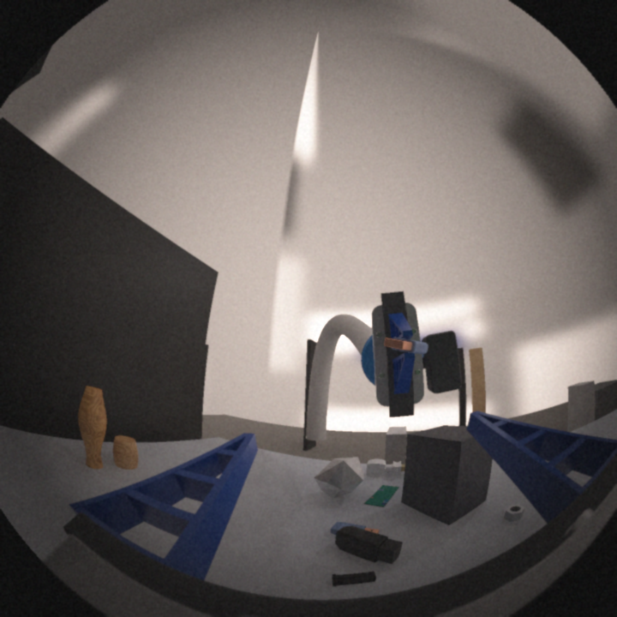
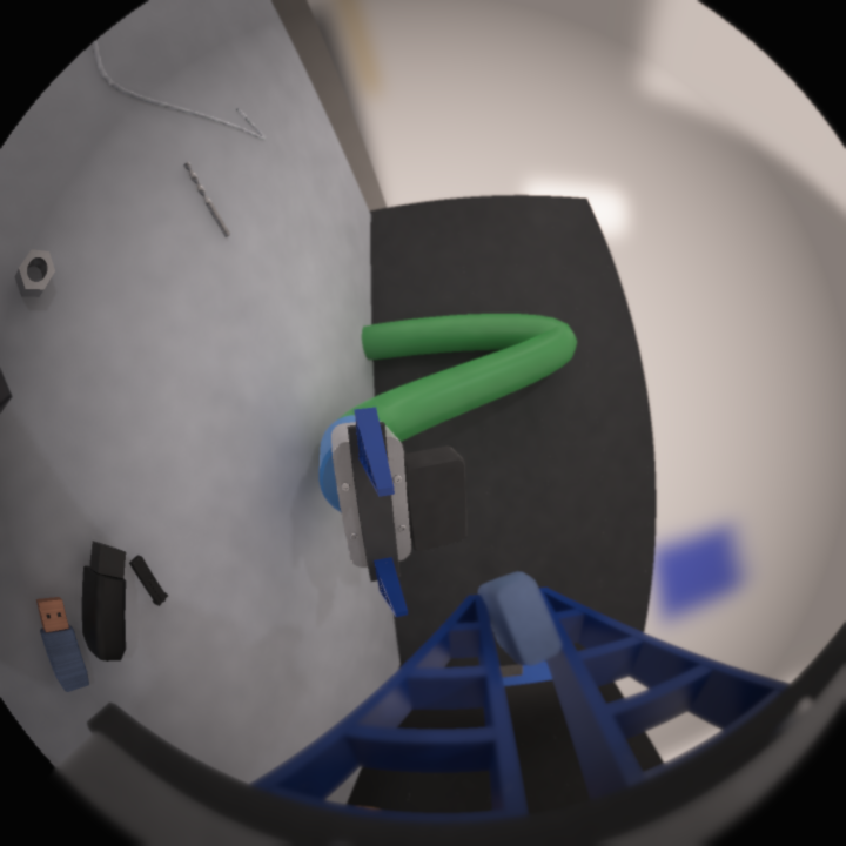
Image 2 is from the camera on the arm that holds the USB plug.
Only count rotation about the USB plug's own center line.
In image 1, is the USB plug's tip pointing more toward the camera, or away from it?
toward

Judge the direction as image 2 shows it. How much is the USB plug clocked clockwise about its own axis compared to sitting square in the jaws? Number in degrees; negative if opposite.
-18

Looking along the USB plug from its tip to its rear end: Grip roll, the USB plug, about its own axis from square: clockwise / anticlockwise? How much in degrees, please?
clockwise, 18 degrees

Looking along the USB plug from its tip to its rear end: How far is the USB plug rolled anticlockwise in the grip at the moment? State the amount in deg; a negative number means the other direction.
-18
